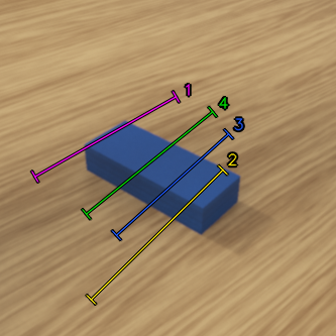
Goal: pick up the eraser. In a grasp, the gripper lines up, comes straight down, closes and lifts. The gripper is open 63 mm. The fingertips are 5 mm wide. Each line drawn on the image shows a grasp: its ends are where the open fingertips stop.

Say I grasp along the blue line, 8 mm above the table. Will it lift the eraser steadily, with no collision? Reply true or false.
true
